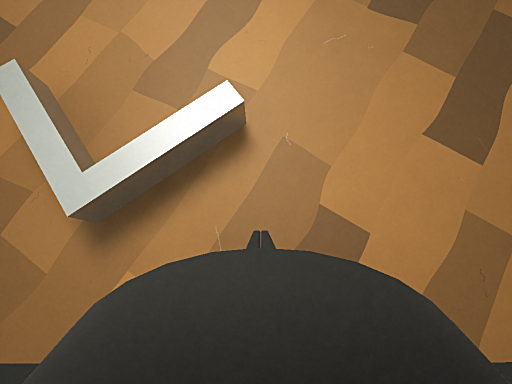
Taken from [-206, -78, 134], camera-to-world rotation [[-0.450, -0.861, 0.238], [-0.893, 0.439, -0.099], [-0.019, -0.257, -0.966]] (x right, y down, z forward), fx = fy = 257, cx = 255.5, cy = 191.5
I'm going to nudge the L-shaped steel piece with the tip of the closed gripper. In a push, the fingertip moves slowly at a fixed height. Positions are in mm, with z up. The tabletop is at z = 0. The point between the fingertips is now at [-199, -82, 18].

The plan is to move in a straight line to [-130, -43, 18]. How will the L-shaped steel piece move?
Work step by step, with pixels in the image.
The push goes from [260, 241] to [128, 152].
In the image, it goes mostly left.
The center of mass is at [110, 142]. Projected to the push's height, it's at [102, 137].
The push's line passes through the center of mass.
Pushing left, through the center of mass, slides it with almost no turn.
Answer: It slides along with almost no turn.
